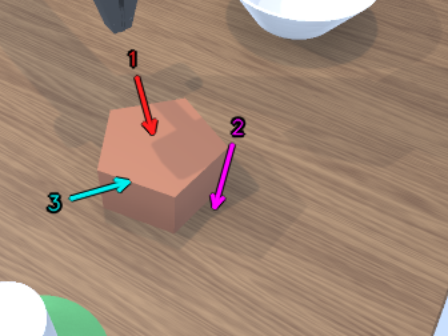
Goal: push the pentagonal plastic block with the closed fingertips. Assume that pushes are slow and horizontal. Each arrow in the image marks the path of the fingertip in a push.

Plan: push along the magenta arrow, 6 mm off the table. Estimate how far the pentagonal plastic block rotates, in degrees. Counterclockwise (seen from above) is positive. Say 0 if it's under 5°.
-36
